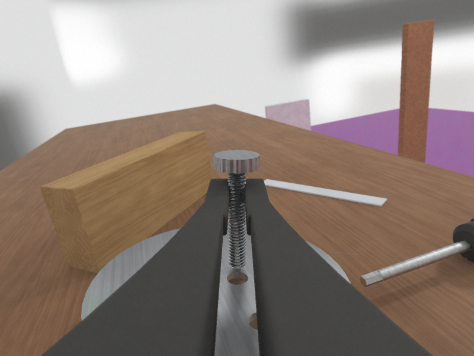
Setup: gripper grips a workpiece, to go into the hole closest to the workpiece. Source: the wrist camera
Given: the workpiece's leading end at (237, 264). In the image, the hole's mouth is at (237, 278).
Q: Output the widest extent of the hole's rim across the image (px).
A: 21
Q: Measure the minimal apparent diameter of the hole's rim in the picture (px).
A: 13
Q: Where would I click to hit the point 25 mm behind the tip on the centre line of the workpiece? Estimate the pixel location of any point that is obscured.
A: (237, 214)
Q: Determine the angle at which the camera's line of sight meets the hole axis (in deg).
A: 55.6
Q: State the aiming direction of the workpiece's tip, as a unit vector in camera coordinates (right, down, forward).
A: [0.00, 0.96, 0.29]
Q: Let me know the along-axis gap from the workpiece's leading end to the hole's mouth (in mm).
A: 2.2
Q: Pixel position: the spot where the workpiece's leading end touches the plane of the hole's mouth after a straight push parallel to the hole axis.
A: (237, 269)
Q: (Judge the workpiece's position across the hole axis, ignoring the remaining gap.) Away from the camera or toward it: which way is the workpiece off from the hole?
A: away
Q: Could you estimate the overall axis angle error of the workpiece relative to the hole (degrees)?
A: 0.2
